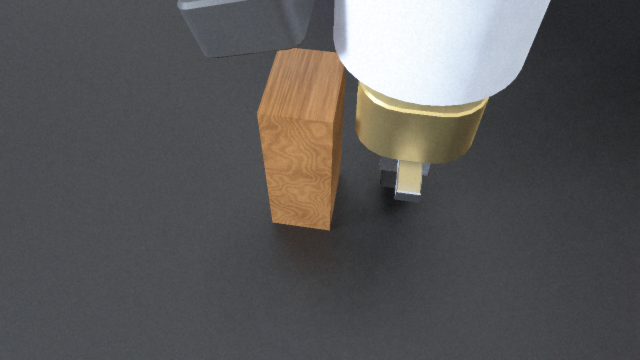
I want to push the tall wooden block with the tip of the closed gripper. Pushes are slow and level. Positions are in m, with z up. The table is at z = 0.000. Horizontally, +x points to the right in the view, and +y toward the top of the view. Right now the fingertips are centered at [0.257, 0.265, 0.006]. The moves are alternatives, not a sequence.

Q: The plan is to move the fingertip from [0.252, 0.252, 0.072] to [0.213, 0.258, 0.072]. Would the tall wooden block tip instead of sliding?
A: Yes.

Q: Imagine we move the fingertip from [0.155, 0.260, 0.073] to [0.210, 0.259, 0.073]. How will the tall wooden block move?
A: It starts to tip over.
